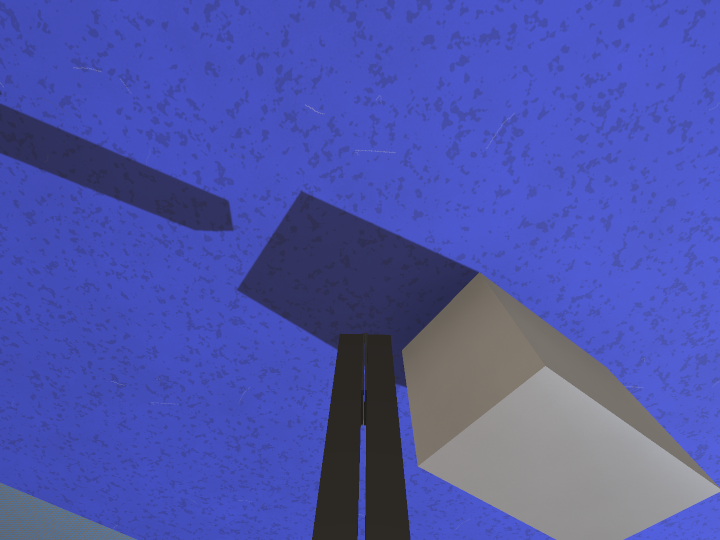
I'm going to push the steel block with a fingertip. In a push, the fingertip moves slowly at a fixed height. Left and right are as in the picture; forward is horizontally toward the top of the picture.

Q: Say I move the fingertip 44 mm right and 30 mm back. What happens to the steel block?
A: It slides along with almost no turn.

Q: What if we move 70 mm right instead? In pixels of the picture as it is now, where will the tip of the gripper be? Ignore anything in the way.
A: [563, 352]

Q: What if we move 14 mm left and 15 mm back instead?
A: [327, 381]

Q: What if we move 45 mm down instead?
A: [366, 289]

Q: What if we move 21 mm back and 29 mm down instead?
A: [365, 345]

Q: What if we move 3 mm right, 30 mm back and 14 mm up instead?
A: [372, 441]

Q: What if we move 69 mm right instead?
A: [560, 352]

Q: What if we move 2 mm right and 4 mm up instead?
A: [369, 355]

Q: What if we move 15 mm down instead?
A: [364, 324]
